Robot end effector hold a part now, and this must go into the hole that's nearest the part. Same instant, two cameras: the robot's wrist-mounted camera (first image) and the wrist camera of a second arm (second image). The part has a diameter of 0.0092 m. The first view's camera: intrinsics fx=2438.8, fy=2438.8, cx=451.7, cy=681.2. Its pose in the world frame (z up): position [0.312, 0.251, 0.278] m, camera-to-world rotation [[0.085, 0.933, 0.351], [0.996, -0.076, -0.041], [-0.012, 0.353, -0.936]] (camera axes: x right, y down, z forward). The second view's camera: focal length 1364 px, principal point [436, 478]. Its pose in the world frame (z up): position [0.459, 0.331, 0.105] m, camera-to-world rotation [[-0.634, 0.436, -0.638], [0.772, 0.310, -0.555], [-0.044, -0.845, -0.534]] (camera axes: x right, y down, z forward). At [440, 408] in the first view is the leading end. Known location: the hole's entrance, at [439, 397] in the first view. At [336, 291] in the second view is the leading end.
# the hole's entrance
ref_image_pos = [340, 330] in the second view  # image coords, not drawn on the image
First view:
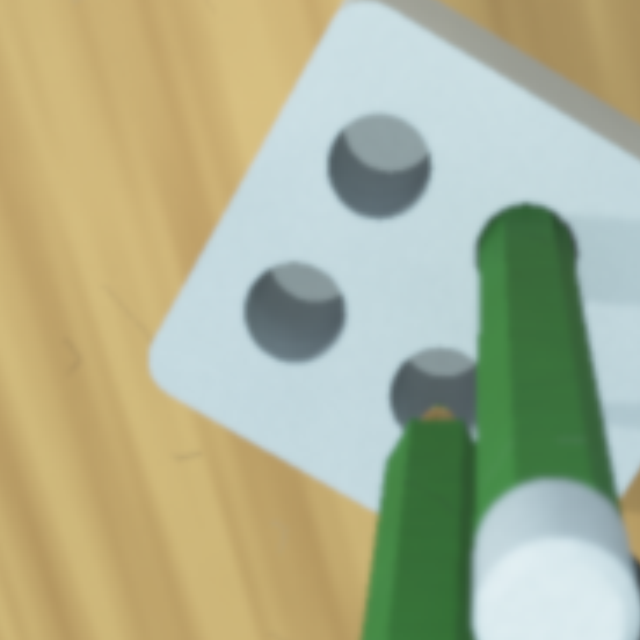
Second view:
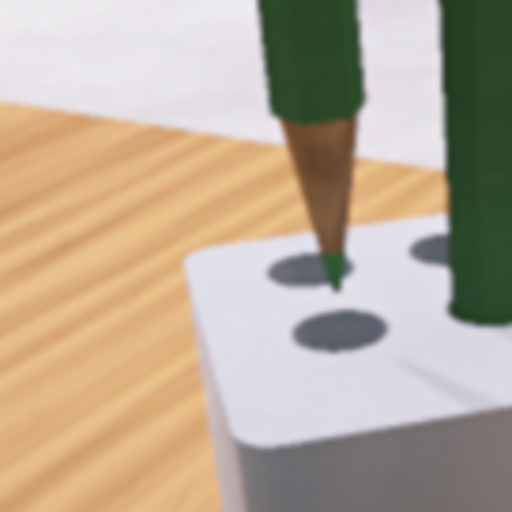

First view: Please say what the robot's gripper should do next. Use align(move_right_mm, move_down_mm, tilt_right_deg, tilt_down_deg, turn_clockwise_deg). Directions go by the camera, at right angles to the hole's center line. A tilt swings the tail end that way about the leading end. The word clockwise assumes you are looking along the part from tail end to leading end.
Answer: align(-0.1, 0.0, 0, -1, 0)
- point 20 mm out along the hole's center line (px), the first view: [436, 451]
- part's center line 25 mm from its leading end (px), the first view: [435, 483]
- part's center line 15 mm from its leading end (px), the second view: [322, 145]
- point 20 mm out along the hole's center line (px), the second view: [322, 138]
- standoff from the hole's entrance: 4.3 mm
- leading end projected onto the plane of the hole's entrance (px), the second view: [340, 330]
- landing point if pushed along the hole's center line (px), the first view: [440, 397]
